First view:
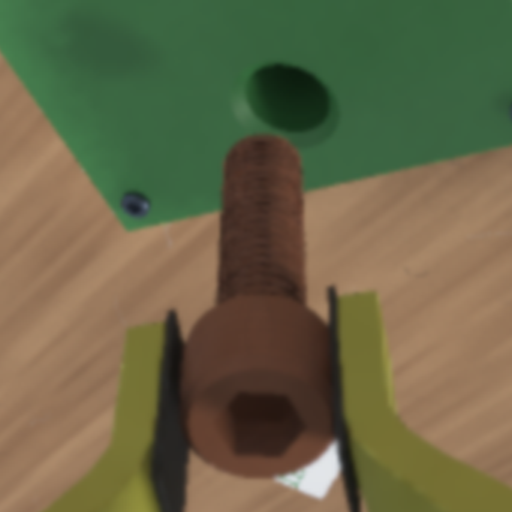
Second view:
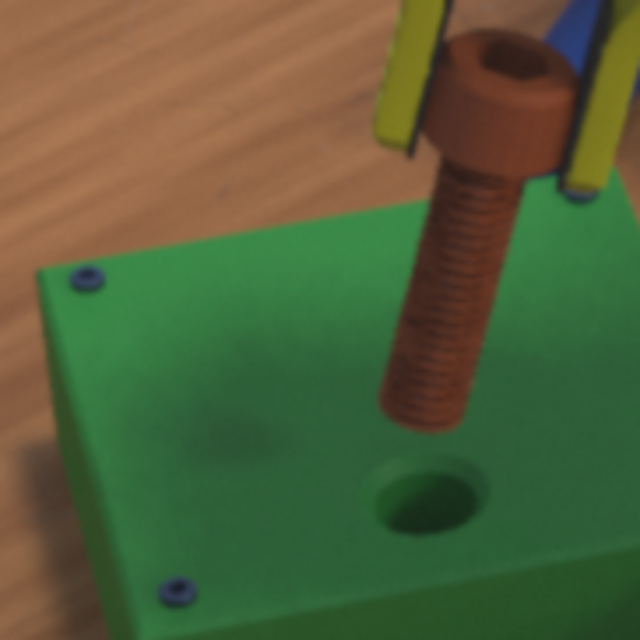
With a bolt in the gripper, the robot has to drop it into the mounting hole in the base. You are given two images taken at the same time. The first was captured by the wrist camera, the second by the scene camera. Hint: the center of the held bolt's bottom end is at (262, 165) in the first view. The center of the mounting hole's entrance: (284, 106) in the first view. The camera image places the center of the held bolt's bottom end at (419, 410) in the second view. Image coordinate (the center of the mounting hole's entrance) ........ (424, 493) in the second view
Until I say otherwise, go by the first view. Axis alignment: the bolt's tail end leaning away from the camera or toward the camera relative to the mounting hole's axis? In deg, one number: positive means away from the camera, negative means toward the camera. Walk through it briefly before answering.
Tip at (262, 165)
30 mm back along its center line: (261, 323)
If it were straight, that would be at (192, 354)
The difference has a component of 42.7 px toward the camera
At about 6.1 px/mm, that's 42.7 / 6.1 = 7.0 mm
Its tail end leans asin(7.0 / 30) = 13° that way, so its tip points away from the camera
So: -13

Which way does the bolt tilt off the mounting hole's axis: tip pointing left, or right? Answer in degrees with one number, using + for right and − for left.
-11
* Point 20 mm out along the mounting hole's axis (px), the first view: (244, 213)
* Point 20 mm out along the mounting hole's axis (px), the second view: (413, 351)
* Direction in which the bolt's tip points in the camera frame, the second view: [-0.27, 0.85, 0.46]
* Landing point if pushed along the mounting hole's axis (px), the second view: (426, 493)
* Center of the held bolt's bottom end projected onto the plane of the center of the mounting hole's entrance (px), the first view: (285, 105)
